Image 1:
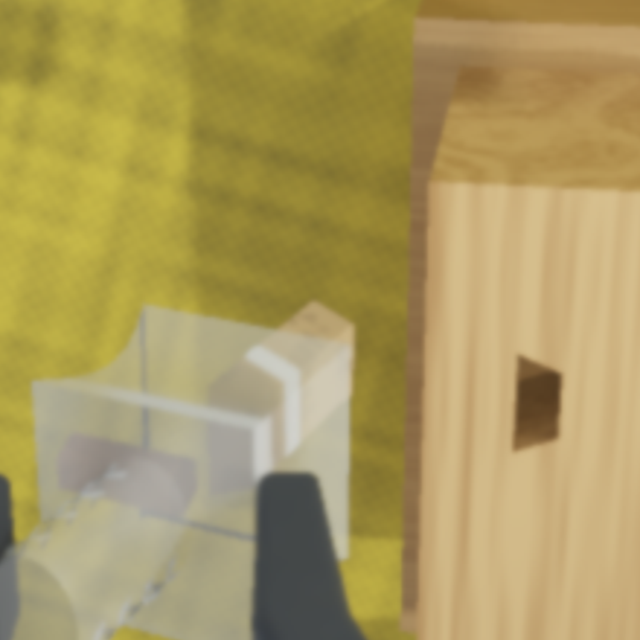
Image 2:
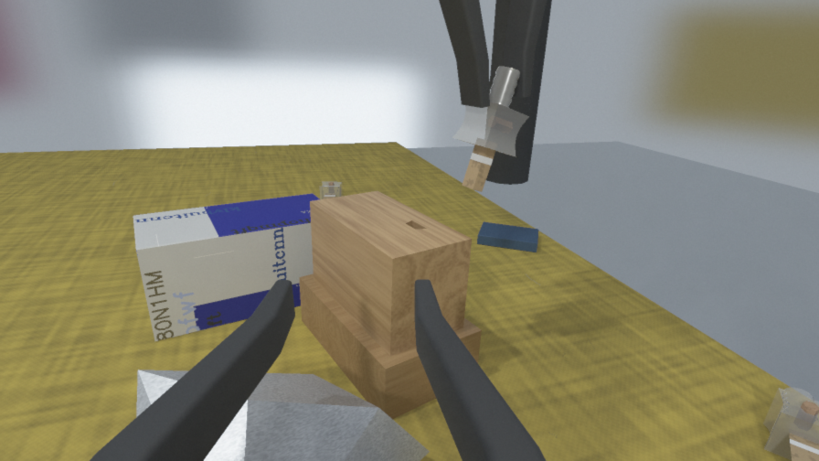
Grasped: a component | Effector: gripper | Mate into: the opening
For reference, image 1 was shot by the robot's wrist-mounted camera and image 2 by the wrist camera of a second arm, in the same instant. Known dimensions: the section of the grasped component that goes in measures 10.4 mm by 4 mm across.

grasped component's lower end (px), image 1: [334, 353]
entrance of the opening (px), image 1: [537, 405]
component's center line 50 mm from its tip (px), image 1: [34, 618]
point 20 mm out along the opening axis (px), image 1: [531, 498]
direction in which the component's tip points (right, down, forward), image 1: [0.41, -0.34, 0.85]
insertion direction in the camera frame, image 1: [0.12, -0.38, 0.92]
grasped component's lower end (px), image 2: [470, 188]
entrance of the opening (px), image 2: [414, 225]
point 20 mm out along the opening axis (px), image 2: [416, 181]
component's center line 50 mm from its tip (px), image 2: [508, 70]
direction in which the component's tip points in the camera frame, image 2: [-0.28, 0.94, 0.21]
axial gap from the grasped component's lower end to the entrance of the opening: 18 mm
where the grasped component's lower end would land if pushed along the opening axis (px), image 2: [467, 227]
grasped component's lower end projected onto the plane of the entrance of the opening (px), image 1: [357, 281]

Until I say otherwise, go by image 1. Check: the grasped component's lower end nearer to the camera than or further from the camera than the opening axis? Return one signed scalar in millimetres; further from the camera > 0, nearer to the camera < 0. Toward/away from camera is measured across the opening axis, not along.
-10

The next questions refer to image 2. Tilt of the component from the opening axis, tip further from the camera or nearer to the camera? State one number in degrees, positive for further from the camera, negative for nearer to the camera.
-10

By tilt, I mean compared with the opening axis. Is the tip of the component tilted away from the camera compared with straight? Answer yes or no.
no
